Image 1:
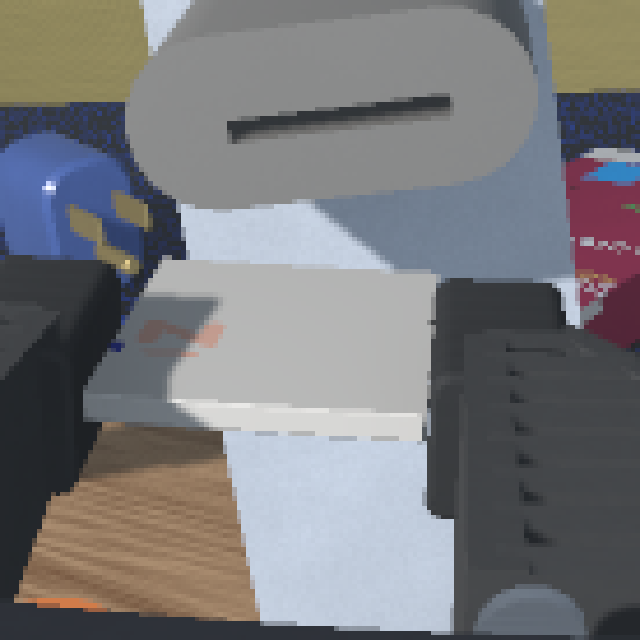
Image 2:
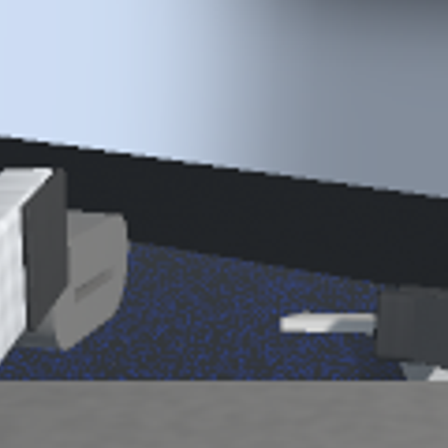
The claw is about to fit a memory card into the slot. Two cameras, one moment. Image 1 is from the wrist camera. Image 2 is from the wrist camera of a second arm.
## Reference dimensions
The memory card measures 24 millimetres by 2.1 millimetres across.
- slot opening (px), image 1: x=339, y=119
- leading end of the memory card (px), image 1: x=299, y=276
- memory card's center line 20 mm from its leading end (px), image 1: x=272, y=358
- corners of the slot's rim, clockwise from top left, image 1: x=226, y=120, x=450, y=93, x=453, y=116, x=230, y=143
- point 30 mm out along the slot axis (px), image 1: x=315, y=212
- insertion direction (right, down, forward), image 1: [0.04, -0.23, 0.97]
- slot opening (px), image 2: x=95, y=283
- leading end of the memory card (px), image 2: x=292, y=321
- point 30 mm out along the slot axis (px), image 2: x=254, y=298
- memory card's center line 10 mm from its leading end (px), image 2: x=347, y=322
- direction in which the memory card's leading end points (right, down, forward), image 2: [-0.99, 0.00, 0.15]
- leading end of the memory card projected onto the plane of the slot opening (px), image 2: x=92, y=302
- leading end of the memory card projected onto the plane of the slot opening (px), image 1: x=332, y=148
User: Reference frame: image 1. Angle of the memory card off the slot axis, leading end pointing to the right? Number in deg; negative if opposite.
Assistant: 1.4
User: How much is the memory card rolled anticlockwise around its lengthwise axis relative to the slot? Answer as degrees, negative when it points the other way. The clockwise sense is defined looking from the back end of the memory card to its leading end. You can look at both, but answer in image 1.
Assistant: -9.7
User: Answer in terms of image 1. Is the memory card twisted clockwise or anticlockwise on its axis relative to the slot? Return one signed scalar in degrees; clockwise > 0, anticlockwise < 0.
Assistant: 9.7
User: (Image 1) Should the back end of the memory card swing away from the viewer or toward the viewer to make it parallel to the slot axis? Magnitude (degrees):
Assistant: away, 3.5 deg
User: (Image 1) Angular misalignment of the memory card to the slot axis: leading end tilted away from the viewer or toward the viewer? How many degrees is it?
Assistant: away, 3.5 deg
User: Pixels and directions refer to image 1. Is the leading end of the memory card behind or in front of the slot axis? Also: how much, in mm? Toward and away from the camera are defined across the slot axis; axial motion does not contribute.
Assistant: behind, 3.4 mm
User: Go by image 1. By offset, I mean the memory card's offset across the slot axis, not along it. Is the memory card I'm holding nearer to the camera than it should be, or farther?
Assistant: It's farther than it should be.
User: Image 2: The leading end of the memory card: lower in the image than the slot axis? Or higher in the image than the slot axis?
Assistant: lower
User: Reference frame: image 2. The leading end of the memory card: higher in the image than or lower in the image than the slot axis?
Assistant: lower
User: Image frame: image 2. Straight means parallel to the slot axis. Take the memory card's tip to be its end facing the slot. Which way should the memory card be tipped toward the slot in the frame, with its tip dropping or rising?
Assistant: rising
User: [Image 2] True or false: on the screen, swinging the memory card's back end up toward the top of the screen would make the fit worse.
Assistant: True
